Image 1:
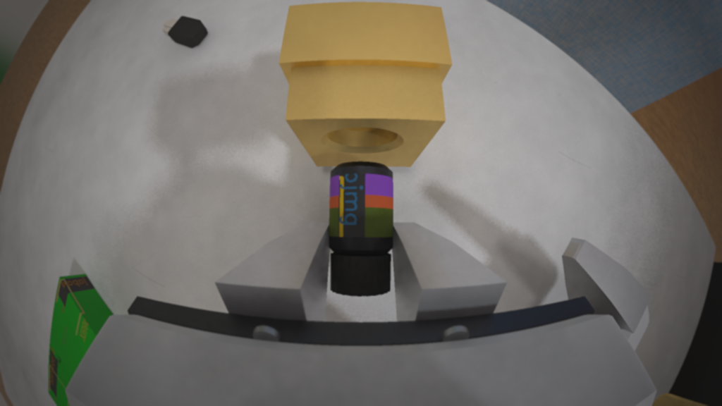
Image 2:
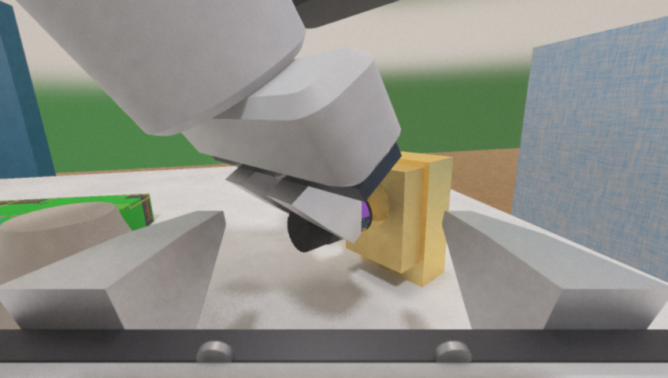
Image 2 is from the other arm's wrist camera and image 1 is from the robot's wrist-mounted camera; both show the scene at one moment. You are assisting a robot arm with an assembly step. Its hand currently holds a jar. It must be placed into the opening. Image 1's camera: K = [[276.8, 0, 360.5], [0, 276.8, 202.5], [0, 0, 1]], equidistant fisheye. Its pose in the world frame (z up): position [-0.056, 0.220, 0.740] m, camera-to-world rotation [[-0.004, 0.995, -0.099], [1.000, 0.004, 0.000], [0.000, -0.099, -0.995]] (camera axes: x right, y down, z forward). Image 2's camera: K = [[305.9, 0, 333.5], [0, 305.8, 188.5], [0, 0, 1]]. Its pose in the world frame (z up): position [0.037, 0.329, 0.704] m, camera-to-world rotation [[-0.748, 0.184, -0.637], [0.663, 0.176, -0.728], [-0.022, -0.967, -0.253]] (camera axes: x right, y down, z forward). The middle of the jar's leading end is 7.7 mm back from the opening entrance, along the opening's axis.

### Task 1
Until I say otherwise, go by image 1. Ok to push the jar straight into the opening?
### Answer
Not yet. Move the jar 0.0035 m towards the camera. Then slide it straight in.
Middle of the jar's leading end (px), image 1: [361, 167]
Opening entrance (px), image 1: [362, 142]
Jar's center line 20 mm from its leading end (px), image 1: [361, 227]
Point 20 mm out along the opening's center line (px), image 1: [362, 202]
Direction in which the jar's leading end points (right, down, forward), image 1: [0.01, -1.00, 0.09]
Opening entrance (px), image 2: [370, 202]
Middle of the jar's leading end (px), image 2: [360, 211]
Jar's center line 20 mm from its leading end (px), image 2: [332, 220]
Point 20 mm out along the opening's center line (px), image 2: [344, 210]
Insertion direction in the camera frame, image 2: [0.75, -0.18, 0.64]
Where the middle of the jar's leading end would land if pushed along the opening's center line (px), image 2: [370, 208]
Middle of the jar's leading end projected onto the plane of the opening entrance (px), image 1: [361, 145]
